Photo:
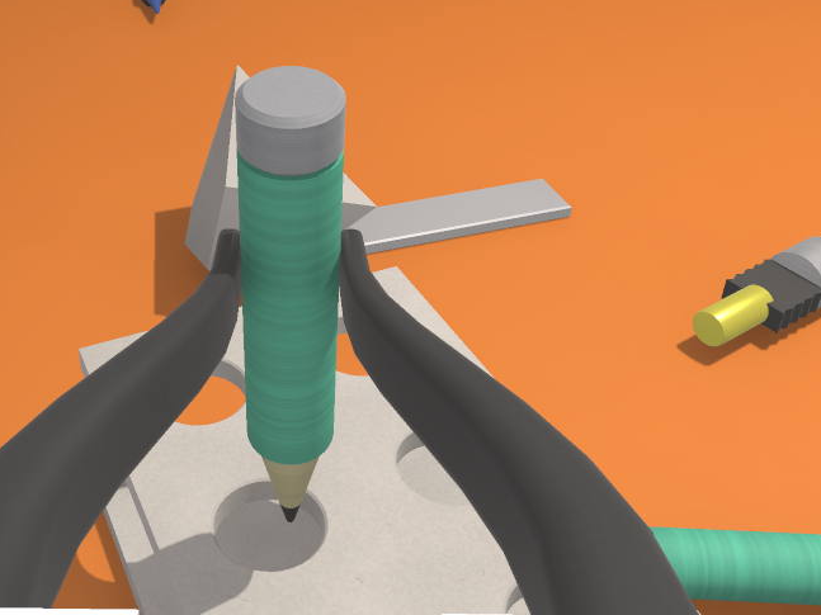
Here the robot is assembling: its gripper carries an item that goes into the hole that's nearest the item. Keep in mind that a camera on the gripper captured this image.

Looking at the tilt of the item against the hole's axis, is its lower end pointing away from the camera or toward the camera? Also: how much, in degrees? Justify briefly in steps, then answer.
Lower end at [290, 519]
50 mm back along its center line: [290, 312]
If it were straight, that would be at [295, 291]
The difference has a component of 19.8 px toward the camera
At about 4.24 px/mm, that's 19.8 / 4.24 = 4.7 mm
Its top leans asin(4.7 / 50) = 5° that way, so its lower end points away from the camera
Final answer: away, 5 degrees

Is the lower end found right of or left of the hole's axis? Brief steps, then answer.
Lower end at [290, 519], hole at [269, 522]
Gap along the axis ≈ 3.7 mm
Pushed straight in, it lands at [289, 533]
Its miss has a component of 20.7 px right
Scale that way ≈ 5.65 px/mm
Offset = 20.7 / 5.65 = 3.7 mm
Final answer: right

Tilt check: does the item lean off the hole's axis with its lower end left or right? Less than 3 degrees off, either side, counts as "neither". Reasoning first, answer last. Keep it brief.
Lower end at [290, 519]
50 mm back along its center line: [290, 312]
If it were straight, that would be at [295, 291]
The difference has a component of 5.2 px left
At about 6.75 px/mm, that's 5.2 / 6.75 = 0.8 mm
Its top leans asin(0.8 / 50) = 1° that way, so its lower end points right
Final answer: neither

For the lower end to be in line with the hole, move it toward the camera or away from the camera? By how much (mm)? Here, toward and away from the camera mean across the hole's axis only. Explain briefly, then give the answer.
Lower end at [290, 519], hole at [269, 522]
Gap along the axis ≈ 3.7 mm
Pushed straight in, it lands at [289, 533]
Its miss has a component of 10.3 px toward the camera
Scale that way ≈ 4.58 px/mm
Offset = 10.3 / 4.58 = 2.2 mm
Final answer: away, 2.2 mm
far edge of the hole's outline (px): [270, 479]
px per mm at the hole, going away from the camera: 4.5
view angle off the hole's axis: 40 degrees
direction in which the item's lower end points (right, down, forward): [0.02, 0.81, 0.59]
